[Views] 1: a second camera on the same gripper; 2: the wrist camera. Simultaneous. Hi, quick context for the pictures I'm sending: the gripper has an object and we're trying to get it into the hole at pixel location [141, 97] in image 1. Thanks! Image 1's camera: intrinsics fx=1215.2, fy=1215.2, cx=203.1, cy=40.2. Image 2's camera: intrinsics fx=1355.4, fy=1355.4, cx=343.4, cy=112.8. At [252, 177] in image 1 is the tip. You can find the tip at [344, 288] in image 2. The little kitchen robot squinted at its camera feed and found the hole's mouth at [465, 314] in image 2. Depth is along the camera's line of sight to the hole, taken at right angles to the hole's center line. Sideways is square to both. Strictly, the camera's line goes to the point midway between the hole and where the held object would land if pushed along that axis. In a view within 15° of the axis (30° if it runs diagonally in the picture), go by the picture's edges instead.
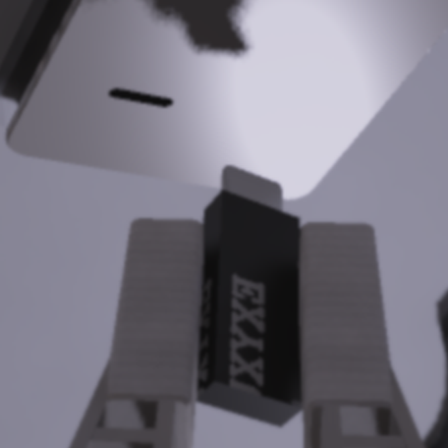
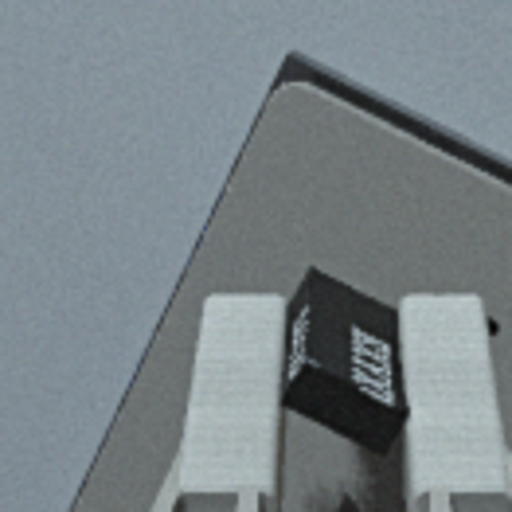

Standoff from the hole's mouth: 11.5 mm
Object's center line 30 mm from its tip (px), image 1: [249, 369]
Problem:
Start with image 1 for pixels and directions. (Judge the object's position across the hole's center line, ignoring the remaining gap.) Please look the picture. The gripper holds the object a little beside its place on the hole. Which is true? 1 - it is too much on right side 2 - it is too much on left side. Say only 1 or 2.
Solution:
1
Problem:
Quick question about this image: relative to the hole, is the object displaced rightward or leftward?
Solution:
It's displaced rightward.
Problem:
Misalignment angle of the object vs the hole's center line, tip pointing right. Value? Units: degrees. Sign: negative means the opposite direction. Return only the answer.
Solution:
8.9
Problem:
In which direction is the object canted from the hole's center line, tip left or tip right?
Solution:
Right
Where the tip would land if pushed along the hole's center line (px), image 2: [358, 265]
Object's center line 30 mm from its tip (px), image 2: [344, 389]
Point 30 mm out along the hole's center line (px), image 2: [445, 393]
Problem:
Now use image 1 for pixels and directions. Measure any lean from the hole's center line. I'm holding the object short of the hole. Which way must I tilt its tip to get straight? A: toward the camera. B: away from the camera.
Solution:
A
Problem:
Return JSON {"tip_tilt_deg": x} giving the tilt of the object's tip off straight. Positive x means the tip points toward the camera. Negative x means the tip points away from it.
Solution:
{"tip_tilt_deg": -4.6}
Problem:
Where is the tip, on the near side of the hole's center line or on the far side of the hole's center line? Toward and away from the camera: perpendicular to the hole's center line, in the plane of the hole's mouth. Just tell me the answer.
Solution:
Far side
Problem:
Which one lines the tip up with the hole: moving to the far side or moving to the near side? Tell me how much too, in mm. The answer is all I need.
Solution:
Near side, 6.9 mm
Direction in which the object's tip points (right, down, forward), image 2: [0.00, -0.22, 0.98]
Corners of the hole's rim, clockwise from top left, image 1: [112, 86], [175, 99], [169, 108], [106, 96]
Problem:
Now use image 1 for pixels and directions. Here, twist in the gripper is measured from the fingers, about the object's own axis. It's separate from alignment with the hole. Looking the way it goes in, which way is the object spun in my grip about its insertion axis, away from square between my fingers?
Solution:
Clockwise
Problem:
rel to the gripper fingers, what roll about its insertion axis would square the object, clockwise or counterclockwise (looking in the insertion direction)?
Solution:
counterclockwise
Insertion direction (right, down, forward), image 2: [0.16, -0.14, 0.98]
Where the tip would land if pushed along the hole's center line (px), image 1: [240, 113]
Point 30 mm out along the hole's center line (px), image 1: [162, 283]
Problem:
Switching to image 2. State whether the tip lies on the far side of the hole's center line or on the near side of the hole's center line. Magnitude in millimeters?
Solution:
Near side, 0.5 mm
